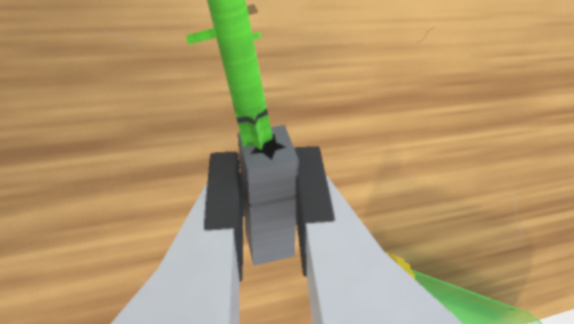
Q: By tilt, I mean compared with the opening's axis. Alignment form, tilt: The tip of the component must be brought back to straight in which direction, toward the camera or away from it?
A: The tip must be brought back 4° away from the camera.
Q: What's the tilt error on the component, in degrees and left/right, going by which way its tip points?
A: 8° right
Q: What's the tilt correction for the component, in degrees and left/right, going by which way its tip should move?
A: 8° left
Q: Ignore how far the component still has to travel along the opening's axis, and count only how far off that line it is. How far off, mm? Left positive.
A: 2.2 mm
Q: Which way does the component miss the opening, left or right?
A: left
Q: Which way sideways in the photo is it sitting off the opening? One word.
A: left
